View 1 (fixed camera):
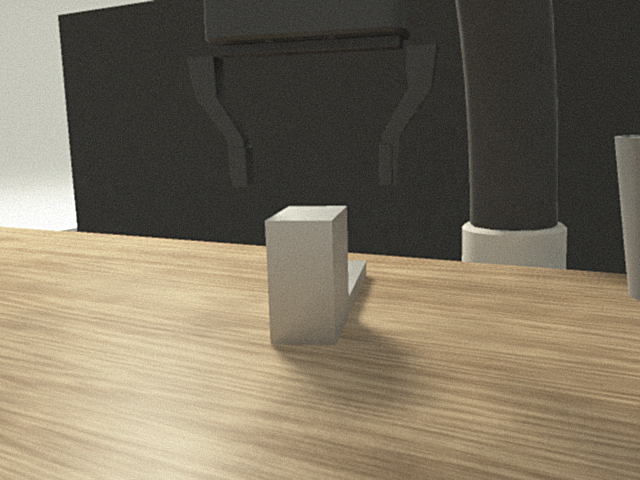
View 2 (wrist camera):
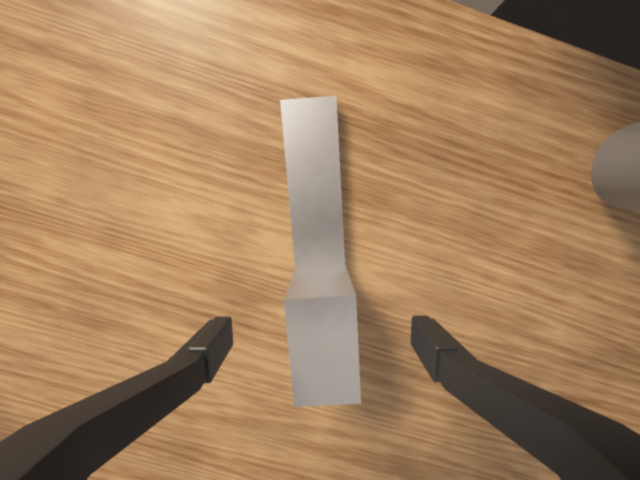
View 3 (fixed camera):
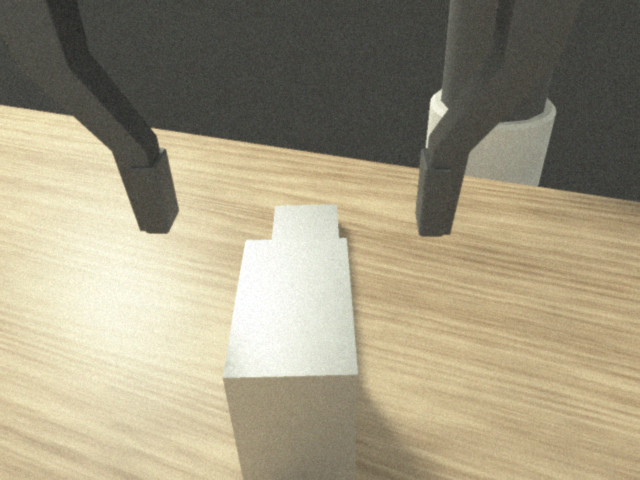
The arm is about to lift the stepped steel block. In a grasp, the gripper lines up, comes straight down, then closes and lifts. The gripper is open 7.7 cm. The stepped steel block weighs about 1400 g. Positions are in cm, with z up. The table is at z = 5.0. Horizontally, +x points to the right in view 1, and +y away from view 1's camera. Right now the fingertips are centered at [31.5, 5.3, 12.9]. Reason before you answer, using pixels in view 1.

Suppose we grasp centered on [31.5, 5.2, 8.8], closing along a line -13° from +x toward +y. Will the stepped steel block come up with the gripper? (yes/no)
Open fingertips: [254, 256] and [382, 257]
Their height above the table: 3.8 cm
Way in: clear.
The fingers overlap it by 2.9 cm from their tips.
Width at the pads: 3.5 cm
Once gripped, the pads press on it head-on.
Weight: about 1400 g
Center of mass: [316, 275], 0.0 cm horizontally from the middle of where it's gripped
The pads can hold that.
Answer: yes
